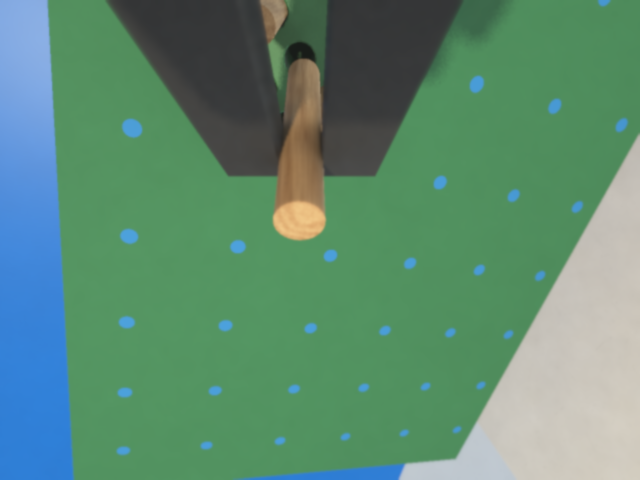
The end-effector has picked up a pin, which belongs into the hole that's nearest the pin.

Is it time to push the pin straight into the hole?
No. Tilt the pin's back end 10.2° up in the image, pivoting on its tip. Move the pin 2 mm left and 1 mm up in the image. Then push it straight in.
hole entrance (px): [299, 59]
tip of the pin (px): [303, 75]
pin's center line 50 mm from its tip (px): [301, 164]
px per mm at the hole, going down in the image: 3.0
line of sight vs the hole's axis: 10.1°
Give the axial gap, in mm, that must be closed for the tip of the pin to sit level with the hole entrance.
Hard to tell when looking along the axis: about 10 to 26 mm. A look from the side would help.
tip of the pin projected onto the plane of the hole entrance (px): [304, 62]
